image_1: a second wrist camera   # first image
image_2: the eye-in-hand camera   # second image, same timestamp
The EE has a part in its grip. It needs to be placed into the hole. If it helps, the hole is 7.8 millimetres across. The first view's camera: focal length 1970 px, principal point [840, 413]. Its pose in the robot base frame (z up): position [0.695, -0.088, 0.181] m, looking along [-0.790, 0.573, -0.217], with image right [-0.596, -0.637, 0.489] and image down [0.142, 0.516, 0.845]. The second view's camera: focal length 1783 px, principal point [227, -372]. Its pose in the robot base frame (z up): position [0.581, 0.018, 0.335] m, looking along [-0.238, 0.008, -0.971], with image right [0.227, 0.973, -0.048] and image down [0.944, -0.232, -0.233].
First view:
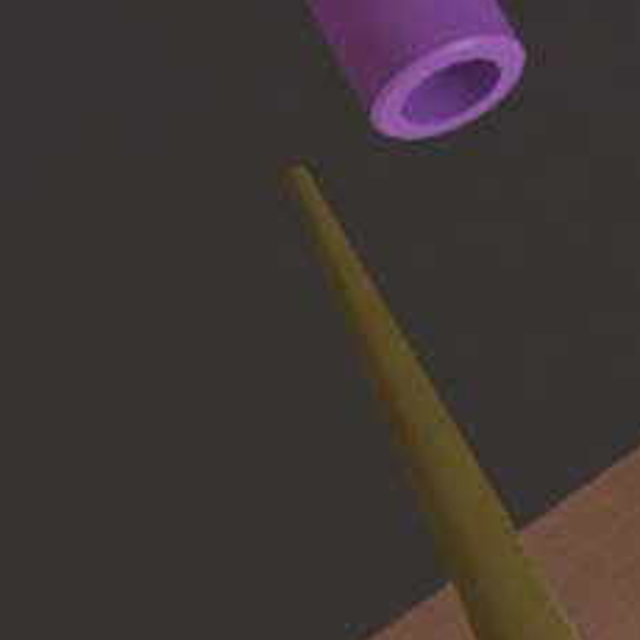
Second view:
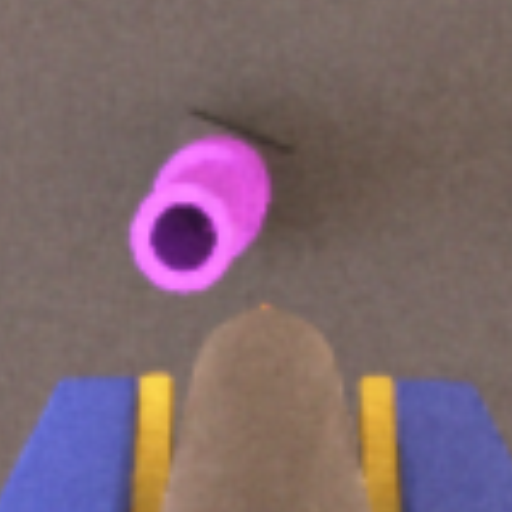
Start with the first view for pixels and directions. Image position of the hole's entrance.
[451, 92]
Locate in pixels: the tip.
[295, 172]
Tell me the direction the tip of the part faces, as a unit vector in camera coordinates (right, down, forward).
[-0.47, -0.86, 0.21]
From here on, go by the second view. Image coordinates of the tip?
[266, 310]
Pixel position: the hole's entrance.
[183, 237]
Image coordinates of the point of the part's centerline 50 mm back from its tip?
[266, 389]
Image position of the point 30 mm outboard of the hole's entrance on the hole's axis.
[161, 266]
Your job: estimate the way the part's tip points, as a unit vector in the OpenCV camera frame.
[0.02, 0.23, 0.97]
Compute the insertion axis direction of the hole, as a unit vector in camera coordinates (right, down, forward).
[0.05, 0.23, 0.97]
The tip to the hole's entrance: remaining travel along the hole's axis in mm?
1 mm
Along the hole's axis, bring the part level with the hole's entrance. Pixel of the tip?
[266, 309]
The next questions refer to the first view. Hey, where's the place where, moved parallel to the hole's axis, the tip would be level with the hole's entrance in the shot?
[289, 160]
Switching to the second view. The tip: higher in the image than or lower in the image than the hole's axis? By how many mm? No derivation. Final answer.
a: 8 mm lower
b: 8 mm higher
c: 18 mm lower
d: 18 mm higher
a
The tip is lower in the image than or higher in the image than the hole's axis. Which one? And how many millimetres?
lower, 8 mm
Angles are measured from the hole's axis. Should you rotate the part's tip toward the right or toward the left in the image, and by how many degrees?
Toward the right, 2°
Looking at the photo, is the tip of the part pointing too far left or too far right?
It's pointing too far left.
